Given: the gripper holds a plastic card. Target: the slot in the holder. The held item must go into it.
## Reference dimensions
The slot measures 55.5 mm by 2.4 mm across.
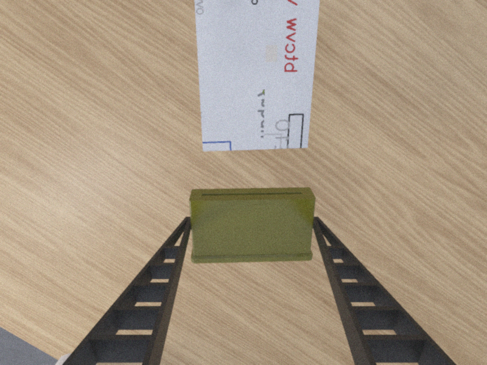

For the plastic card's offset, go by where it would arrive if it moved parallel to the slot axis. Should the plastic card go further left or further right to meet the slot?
left
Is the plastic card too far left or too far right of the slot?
right
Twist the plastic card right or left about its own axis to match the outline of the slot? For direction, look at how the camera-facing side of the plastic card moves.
Left
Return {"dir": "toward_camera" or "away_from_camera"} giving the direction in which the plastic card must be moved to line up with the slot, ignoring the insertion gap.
{"dir": "away_from_camera"}
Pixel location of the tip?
(255, 149)
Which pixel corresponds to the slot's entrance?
(252, 193)
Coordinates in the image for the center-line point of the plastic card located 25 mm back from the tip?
(256, 99)
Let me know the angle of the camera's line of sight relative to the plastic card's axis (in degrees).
72
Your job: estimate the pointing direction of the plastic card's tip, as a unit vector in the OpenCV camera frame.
[0.00, 0.92, 0.40]
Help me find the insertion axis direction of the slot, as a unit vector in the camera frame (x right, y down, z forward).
[0.00, 0.92, 0.40]
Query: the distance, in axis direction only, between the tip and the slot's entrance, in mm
26.6
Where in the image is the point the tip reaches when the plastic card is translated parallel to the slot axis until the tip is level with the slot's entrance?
(255, 196)
